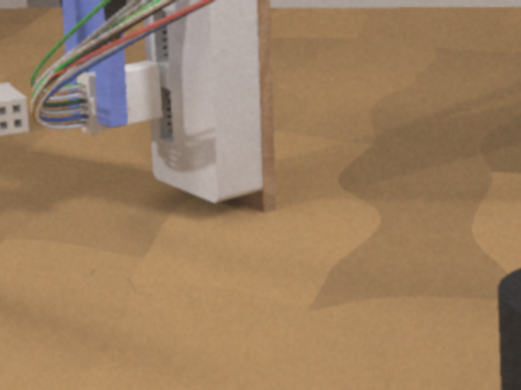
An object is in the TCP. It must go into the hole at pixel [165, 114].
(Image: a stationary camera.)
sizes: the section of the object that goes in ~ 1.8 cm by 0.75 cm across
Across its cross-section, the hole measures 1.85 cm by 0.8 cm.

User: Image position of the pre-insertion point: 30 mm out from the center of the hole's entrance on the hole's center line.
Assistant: (87, 131)
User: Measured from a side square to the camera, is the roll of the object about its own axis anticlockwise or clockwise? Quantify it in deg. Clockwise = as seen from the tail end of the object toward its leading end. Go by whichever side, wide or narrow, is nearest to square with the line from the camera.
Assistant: 16° clockwise
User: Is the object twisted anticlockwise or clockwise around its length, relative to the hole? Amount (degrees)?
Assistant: 0°
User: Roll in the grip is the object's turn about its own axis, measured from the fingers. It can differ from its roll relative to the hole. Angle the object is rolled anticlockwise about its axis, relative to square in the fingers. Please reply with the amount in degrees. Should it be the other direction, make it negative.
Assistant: 1
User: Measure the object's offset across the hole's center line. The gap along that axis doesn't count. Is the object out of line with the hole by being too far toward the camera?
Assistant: Yes
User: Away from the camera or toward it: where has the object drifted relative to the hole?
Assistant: Toward it
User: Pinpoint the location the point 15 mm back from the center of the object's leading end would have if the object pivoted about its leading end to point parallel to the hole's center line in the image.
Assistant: (116, 96)
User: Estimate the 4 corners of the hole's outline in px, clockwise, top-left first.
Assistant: (157, 85), (170, 89), (173, 144), (160, 139)
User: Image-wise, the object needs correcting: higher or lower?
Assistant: Lower
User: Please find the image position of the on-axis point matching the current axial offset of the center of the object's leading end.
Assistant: (158, 116)
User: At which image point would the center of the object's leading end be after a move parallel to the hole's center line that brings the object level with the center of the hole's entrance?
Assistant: (161, 87)
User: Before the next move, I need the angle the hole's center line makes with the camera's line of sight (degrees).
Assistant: 59
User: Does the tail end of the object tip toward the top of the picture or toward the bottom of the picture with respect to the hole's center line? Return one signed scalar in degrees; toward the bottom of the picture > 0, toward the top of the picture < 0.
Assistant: 1
